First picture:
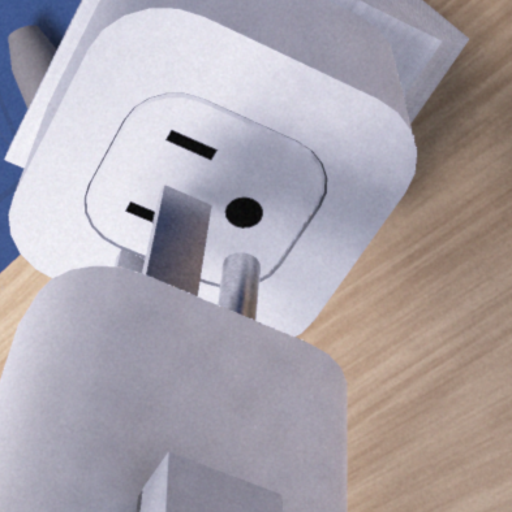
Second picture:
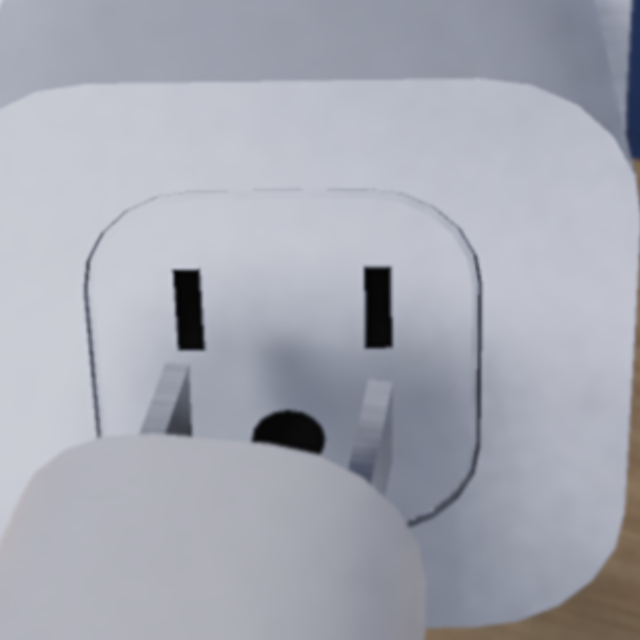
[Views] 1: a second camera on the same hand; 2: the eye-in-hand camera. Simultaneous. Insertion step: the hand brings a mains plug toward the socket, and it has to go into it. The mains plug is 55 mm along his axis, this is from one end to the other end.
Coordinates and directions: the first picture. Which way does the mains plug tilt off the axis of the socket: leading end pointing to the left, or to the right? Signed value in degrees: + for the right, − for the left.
3
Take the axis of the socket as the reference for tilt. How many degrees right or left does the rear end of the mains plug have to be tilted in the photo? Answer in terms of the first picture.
3° right.
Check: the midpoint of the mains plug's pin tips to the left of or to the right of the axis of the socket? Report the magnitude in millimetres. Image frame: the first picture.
0 mm
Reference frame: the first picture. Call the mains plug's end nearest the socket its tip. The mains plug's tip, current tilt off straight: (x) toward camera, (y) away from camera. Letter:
x
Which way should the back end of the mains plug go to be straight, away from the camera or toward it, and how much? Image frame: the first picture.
Toward the camera, 8 degrees.
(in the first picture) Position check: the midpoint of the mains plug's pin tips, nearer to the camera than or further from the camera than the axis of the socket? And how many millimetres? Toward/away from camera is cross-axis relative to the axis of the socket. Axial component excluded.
0 mm
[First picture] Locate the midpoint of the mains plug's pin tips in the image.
(200, 245)
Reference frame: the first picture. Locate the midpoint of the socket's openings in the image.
(205, 195)
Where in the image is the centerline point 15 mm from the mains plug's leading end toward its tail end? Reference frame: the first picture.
(185, 340)
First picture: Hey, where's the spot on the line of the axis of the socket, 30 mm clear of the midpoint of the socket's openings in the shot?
(191, 354)
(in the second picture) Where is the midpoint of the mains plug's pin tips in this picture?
(281, 473)
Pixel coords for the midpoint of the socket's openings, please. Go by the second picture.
(285, 371)
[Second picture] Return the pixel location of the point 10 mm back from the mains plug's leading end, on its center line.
(252, 582)
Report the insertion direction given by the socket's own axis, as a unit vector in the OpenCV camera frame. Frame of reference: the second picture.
[0.00, -0.47, 0.88]
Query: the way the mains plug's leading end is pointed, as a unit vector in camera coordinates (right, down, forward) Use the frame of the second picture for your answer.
[0.14, -0.47, 0.87]
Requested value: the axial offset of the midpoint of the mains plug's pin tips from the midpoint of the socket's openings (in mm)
11
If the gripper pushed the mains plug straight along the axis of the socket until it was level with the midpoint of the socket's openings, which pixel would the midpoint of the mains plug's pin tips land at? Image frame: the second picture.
(286, 370)
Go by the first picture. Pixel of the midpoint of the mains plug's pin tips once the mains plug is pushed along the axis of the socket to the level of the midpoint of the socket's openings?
(204, 195)
